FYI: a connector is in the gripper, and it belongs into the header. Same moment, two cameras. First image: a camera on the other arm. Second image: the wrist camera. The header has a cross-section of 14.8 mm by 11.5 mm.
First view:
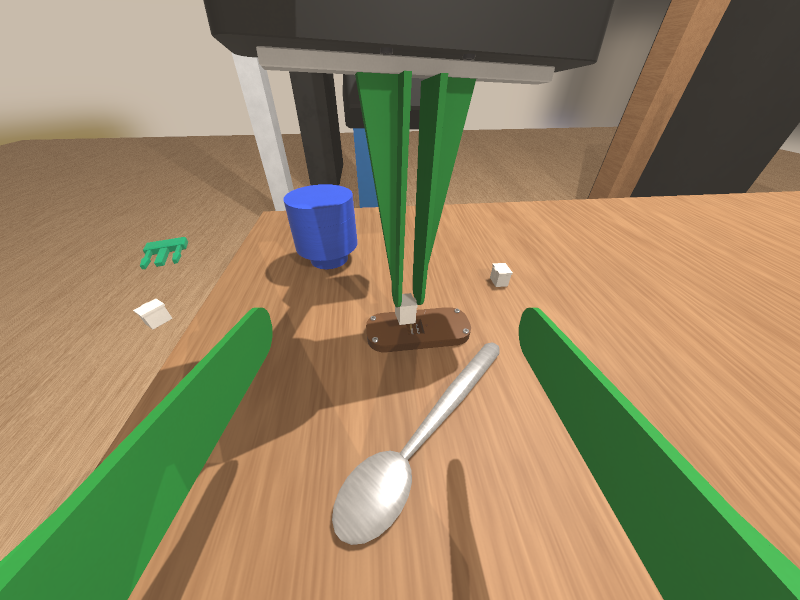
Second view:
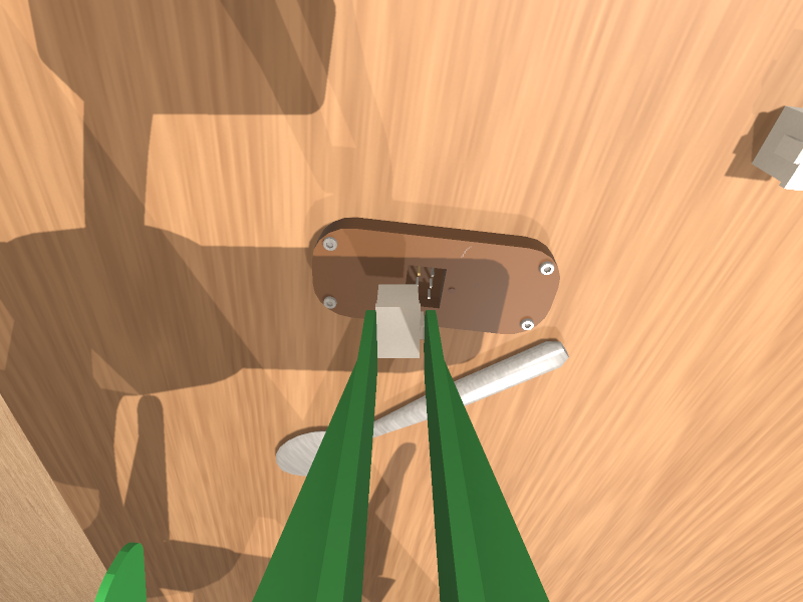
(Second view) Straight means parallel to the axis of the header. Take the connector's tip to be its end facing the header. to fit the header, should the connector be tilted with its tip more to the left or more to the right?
right
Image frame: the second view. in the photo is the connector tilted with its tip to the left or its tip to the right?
left
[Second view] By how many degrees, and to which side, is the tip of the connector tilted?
3° to the left
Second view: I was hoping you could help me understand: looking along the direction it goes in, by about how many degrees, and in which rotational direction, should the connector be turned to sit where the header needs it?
6° clockwise
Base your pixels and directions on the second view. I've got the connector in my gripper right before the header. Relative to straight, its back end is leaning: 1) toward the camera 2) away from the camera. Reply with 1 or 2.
1
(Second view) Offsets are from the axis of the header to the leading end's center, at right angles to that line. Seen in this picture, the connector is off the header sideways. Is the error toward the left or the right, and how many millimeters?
Toward the left, 7.3 mm
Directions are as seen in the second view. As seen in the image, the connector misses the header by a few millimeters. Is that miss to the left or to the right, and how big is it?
To the left, 7.3 mm
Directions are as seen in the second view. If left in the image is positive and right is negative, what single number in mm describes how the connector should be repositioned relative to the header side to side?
-7.3 mm
